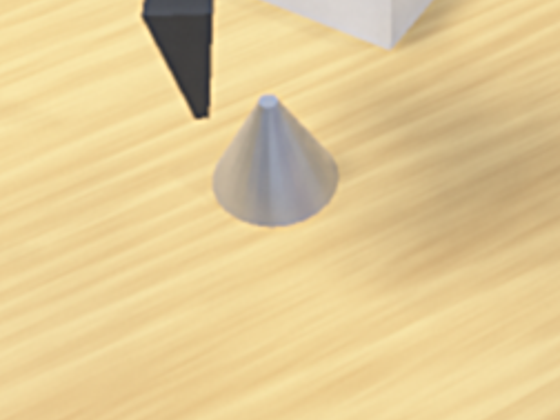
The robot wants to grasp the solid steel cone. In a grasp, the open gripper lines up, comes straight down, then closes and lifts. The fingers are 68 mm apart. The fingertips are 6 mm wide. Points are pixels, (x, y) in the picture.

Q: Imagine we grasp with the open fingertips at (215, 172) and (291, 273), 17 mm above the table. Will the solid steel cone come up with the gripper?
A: No.
